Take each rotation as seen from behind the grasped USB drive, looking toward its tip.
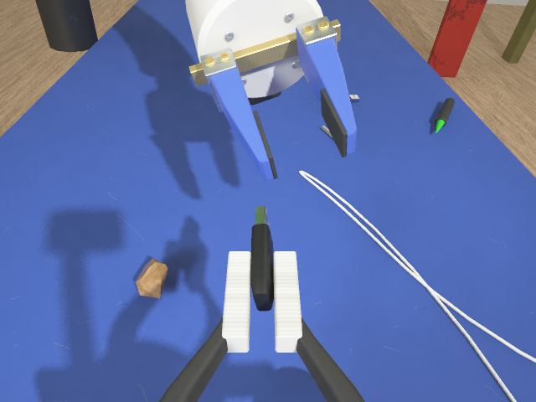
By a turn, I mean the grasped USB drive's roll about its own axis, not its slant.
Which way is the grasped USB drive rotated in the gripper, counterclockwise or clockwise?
Counterclockwise

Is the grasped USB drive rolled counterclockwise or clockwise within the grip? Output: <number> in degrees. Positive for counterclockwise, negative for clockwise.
10
